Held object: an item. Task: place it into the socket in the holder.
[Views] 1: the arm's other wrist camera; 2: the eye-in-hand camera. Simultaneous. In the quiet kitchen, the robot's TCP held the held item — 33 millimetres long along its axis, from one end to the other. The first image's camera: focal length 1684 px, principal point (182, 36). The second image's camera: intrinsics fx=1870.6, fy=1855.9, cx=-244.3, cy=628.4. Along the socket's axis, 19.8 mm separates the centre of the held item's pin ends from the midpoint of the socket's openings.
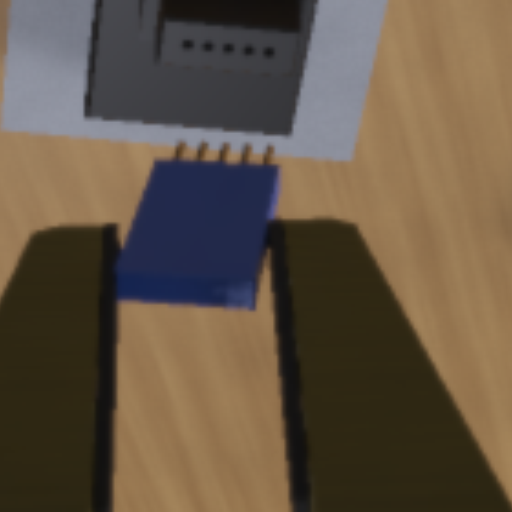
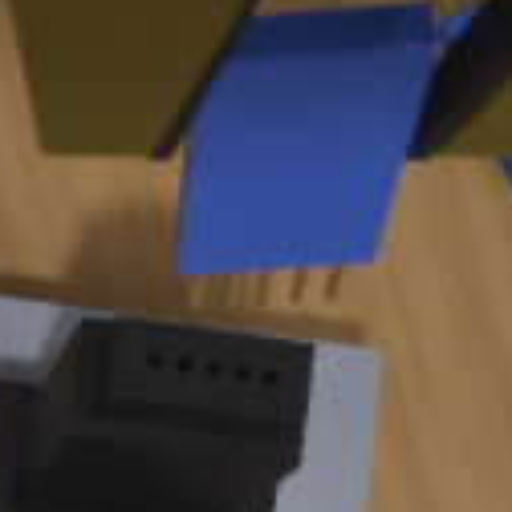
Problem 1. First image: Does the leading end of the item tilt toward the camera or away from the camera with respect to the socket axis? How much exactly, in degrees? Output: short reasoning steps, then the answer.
If it were straight, the item would be seen about 38° from end-on
It's seen about 26° from end-on
Its back end leans 38 - 26 = 12° toward the camera, so its leading end points away from the camera
Final answer: 12 degrees away
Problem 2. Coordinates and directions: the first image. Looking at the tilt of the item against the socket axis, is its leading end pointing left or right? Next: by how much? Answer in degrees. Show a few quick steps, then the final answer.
Leading end at (225, 146)
30 mm back along its center line: (188, 276)
If it were straight, that would be at (235, 331)
The difference has a component of 43.3 px left
At about 10.13 px/mm, that's 43.3 / 10.13 = 4.3 mm
Its back end leans asin(4.3 / 30) = 8° that way, so its leading end points right
Final answer: 8 degrees right
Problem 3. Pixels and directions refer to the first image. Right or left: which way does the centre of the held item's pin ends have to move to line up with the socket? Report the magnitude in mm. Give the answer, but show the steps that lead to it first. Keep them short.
Leading end at (225, 146), socket at (228, 48)
Gap along the axis ≈ 19.8 mm
Pushed straight in, it lands at (220, 48)
Its miss has a component of 7.4 px left
Scale that way ≈ 8.07 px/mm
Offset = 7.4 / 8.07 = 0.9 mm
Final answer: 0.9 mm right
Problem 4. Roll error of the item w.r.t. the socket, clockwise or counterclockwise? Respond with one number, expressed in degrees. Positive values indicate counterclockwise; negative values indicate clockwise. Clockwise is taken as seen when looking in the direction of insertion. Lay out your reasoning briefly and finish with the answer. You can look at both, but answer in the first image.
Across its leading end, its midline runs from (177, 143) to (274, 148)
Matched to the socket, that would run from (178, 137) to (273, 155)
So it's rolled about 8° counterclockwise
Final answer: 8
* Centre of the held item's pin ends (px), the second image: (262, 300)
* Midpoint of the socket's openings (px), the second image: (213, 367)
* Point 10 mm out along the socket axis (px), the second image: (242, 336)
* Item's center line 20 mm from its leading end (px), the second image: (292, 151)
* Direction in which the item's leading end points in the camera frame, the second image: [0.15, 0.33, 0.93]
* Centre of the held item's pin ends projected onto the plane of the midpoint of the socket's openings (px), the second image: (202, 366)
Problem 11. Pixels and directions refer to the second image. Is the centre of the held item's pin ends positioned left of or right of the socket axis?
Left
